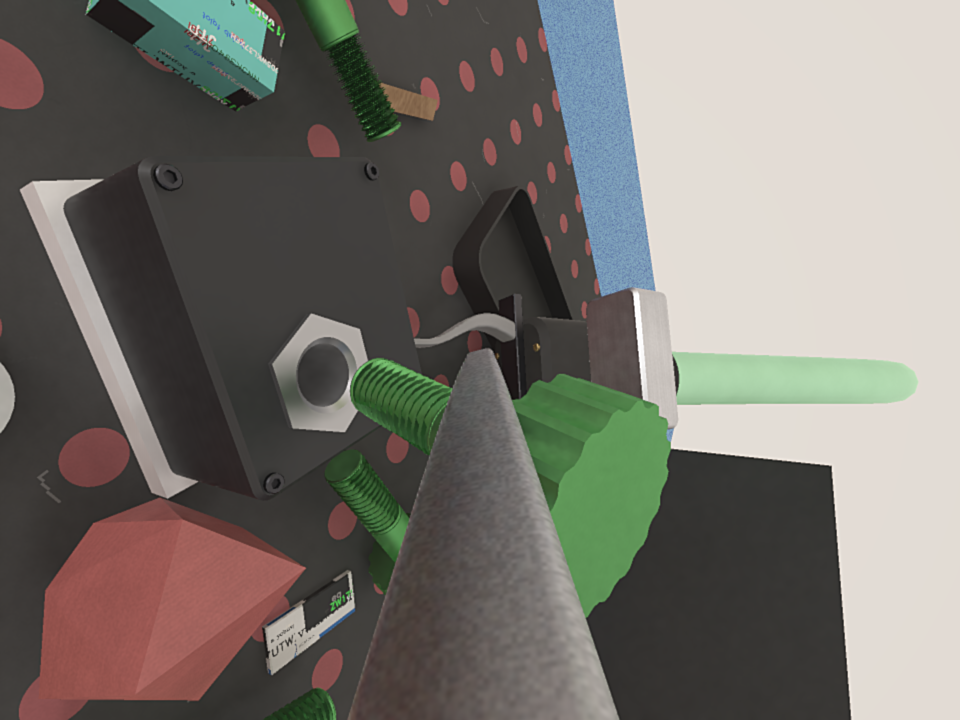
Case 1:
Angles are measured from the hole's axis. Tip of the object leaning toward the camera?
No

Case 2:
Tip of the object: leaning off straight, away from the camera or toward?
Away

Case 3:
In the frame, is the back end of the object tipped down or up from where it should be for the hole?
down

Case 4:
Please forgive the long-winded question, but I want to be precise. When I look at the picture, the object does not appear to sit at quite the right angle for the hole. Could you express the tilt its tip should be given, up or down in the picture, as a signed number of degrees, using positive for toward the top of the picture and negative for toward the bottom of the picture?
-15°

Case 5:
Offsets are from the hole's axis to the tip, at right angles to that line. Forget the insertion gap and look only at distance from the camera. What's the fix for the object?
Move it toward the camera.

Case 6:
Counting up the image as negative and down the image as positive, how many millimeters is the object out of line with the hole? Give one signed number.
+2.7 mm

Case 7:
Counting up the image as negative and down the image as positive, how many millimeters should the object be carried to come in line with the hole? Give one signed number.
-2.7 mm
